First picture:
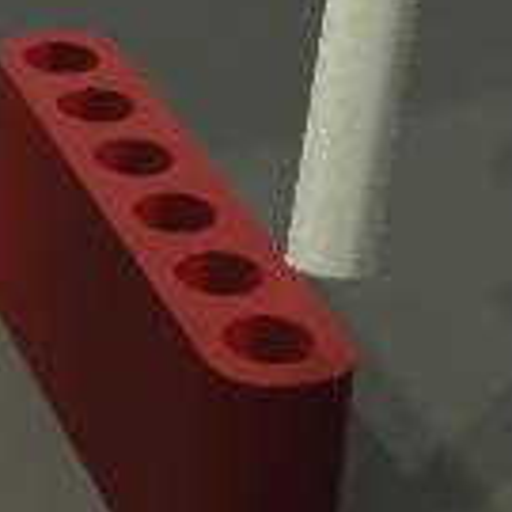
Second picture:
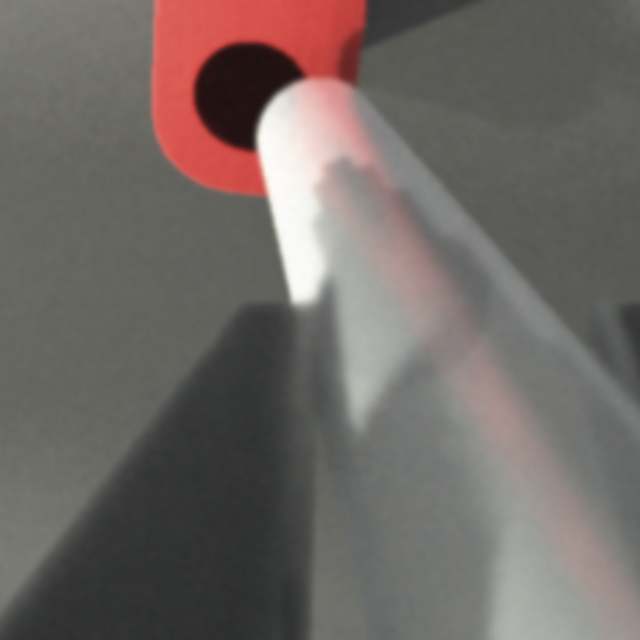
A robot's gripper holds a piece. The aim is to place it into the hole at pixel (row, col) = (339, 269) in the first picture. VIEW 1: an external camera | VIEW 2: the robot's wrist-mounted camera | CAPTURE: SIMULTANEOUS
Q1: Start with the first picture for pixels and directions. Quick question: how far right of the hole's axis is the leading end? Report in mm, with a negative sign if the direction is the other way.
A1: +9
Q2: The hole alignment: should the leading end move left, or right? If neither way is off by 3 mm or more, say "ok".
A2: left
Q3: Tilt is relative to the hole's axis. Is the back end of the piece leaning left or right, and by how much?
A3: Right, 3°
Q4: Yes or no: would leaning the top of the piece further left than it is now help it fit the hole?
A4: yes
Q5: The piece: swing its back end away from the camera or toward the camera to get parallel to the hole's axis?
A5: toward
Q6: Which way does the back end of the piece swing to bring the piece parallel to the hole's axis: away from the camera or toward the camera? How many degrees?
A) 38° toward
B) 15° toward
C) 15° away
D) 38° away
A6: B
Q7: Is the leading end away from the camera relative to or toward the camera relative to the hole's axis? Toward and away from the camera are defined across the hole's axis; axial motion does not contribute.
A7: away
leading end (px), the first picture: (328, 271)
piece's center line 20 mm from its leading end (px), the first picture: (346, 160)
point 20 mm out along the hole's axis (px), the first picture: (279, 238)
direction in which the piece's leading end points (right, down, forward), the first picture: [-0.15, 0.99, 0.04]
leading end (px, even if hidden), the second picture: (319, 137)
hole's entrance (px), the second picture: (251, 97)
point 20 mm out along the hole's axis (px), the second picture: (229, 155)
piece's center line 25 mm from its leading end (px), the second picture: (343, 185)
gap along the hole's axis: 12 mm
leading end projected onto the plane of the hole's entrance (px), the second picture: (325, 103)
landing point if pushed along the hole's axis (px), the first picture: (322, 332)
